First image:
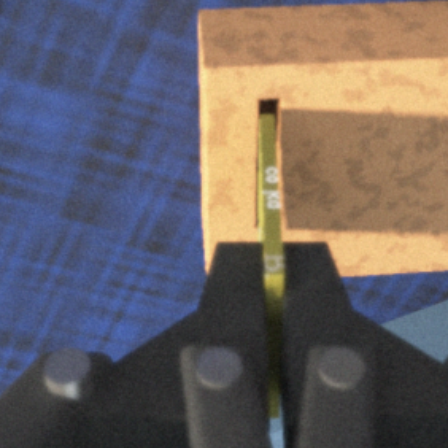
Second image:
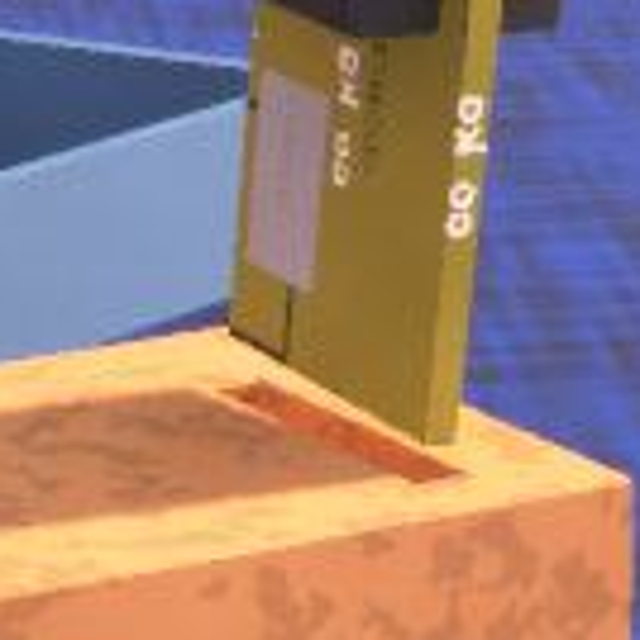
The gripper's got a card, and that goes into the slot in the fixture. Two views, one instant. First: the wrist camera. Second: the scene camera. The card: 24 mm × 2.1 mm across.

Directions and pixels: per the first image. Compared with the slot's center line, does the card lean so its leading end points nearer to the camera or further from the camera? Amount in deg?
4° further

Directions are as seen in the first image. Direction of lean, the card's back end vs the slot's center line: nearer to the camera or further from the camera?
nearer

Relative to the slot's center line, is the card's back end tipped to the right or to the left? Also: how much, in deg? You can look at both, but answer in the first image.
4° left

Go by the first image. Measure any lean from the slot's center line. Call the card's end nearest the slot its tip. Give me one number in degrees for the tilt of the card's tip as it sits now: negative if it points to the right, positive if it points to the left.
-4°

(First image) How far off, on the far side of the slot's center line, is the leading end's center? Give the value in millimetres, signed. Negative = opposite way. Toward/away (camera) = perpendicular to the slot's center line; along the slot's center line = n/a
+1

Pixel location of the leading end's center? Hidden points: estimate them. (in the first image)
(265, 180)

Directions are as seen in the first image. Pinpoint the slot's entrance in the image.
(268, 166)

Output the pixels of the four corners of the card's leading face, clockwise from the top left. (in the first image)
(259, 113), (274, 113), (270, 241), (257, 241)

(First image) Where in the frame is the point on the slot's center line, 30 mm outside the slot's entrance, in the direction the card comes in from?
(296, 328)

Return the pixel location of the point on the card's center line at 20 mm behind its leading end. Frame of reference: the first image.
(269, 277)

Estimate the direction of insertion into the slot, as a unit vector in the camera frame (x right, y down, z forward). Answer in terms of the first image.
[-0.08, -0.53, 0.84]

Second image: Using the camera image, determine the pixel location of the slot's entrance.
(333, 428)

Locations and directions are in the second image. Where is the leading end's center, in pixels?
(337, 389)

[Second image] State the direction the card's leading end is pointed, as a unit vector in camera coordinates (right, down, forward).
[-0.07, 0.90, 0.43]

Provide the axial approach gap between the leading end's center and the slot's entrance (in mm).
2

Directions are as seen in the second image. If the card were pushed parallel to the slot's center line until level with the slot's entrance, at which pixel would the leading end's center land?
(338, 424)

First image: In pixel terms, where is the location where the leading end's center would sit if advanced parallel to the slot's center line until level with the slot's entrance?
(263, 170)
